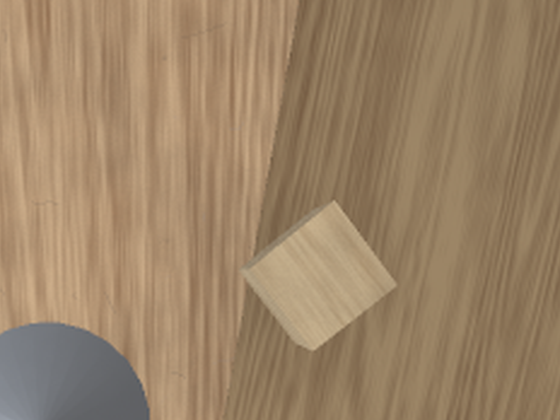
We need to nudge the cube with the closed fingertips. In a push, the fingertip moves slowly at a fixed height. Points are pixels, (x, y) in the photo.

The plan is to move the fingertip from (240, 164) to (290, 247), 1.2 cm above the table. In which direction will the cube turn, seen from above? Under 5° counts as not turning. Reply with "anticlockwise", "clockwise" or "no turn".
no turn
